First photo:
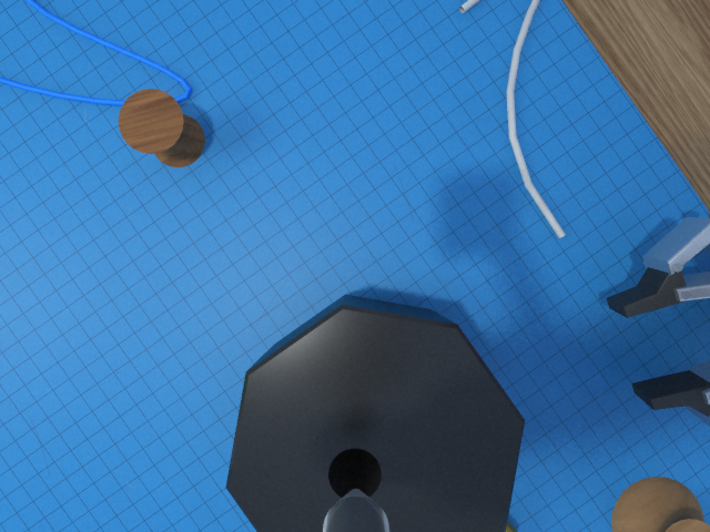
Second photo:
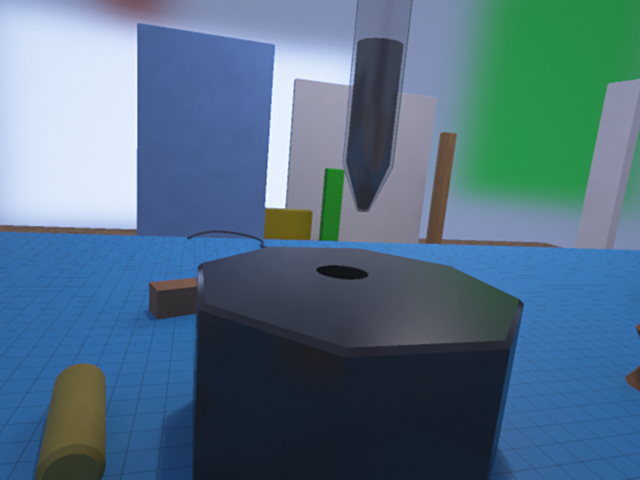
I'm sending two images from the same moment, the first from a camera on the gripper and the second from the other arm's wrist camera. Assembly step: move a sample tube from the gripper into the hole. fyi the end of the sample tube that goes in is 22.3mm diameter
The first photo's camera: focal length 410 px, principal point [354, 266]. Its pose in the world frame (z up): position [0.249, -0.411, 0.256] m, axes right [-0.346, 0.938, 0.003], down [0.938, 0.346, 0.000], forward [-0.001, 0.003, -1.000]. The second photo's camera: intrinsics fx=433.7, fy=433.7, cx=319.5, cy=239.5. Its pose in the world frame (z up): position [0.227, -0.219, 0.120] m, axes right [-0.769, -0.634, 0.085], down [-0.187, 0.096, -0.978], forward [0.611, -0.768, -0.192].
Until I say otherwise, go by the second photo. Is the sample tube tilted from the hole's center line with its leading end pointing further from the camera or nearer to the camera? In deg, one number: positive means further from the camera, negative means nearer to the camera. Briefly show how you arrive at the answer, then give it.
If it were straight, the sample tube would be seen about 83° from end-on
It's seen about 83° from end-on
Its rear end leans 83 - 83 = 0°
Answer: 0
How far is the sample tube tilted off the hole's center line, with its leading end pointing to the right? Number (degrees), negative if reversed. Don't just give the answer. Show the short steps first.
Leading end at [362, 211]
50 mm back along its center line: [375, 92]
If it were straight, that would be at [375, 92]
The difference has a component of 0.0 px to the left
At about 2.4 px/mm, that's 0.0 / 2.4 = 0.0 mm
Its rear end leans asin(0.0 / 50) = 0° that way
Answer: 0
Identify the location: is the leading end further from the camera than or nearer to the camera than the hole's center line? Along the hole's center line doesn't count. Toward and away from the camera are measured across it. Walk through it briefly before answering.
The second photo: leading end at [362, 211], hole at [342, 272]
The first photo: leading end at [355, 495], hole at [354, 474]
Let g be the gap along the axis, d the offset away from the second photo's camera, and s the offset to the right in the second photo
s ≈ 6.4 mm
In the second photo it looks 27.5 mm out along the axis: 0.97 g + 0.26 d = 27.5
In the first photo it looks 0.3 mm across the axis (right is positive): -0.97 d - 0.24 s = 0.3
Solving: g = 28.9 mm, d = -1.9 mm
Answer: Nearer
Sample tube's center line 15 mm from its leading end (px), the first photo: [356, 520]
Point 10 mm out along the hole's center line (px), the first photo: [355, 486]
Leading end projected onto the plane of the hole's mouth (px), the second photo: [356, 274]
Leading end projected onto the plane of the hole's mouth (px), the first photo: [355, 460]
